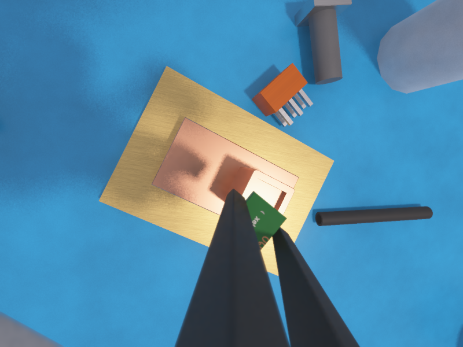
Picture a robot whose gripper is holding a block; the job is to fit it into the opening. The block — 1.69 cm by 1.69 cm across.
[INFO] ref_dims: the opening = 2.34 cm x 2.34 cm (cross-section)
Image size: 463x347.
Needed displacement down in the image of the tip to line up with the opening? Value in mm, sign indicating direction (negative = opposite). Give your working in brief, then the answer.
Tip at (255, 213), opening at (265, 201)
Gap along the axis ≈ 38.4 mm
Pushed straight in, it lands at (238, 200)
Its miss has a component of 2.2 px up in the image
Scale that way ≈ 1.47 px/mm
Offset = 2.2 / 1.47 = 1.5 mm
Answer: 1.5

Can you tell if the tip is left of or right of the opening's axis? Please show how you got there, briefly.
Tip at (255, 213), opening at (265, 201)
Gap along the axis ≈ 38.4 mm
Pushed straight in, it lands at (238, 200)
Its miss has a component of 26.4 px left
Scale that way ≈ 1.44 px/mm
Offset = 26.4 / 1.44 = 18.3 mm
Answer: left

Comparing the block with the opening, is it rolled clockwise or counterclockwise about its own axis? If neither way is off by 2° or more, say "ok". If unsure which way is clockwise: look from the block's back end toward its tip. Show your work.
Across its tip, its midline runs from (245, 226) to (266, 201)
Matched to the opening, that would run from (248, 228) to (262, 198)
So it's rolled about 13° clockwise
Answer: clockwise

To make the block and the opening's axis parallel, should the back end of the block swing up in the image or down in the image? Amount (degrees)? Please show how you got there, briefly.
Tip at (255, 213)
20 mm back along its center line: (257, 218)
If it were straight, that would be at (269, 224)
The difference has a component of 5.9 px up in the image
At about 2.26 px/mm, that's 5.9 / 2.26 = 2.6 mm
Its back end leans asin(2.6 / 20) = 7° that way, so its tip points down in the image
Answer: down, 7°

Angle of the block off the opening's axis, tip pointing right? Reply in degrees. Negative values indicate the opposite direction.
15
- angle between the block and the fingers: 21°
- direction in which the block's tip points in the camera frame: [0.07, 0.05, 1.00]
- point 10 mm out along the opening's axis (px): (270, 204)
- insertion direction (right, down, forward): [-0.20, -0.08, 0.98]
